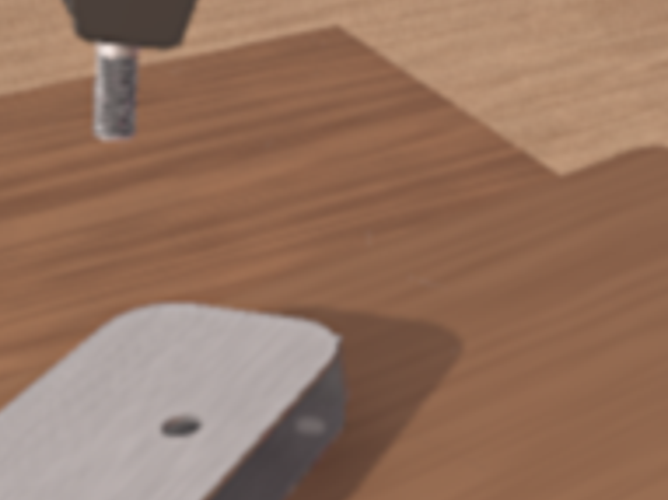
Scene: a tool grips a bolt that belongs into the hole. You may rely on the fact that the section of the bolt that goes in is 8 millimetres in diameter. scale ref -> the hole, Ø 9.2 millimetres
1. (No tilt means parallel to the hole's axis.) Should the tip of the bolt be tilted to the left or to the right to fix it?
The tip should be tilted to the right.
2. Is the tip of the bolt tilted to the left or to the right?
The tip is tilted to the left.
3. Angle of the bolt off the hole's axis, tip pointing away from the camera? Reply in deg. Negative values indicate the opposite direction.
-2
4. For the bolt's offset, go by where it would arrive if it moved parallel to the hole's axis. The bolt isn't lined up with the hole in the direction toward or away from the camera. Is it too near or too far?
Too near
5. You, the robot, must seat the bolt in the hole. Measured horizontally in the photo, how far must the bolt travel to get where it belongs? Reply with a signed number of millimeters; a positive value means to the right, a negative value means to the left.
+2.1 mm
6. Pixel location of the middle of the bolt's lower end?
(114, 133)
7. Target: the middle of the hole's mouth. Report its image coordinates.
(181, 425)
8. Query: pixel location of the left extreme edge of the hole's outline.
(160, 430)
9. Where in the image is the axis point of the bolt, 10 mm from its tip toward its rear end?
(116, 84)
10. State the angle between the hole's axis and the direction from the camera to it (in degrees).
58
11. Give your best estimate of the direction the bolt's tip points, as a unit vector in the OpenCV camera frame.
[-0.15, 0.91, 0.38]
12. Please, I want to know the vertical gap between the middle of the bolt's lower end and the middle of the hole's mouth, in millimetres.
69.5
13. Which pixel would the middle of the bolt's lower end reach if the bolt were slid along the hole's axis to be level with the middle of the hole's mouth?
(173, 434)
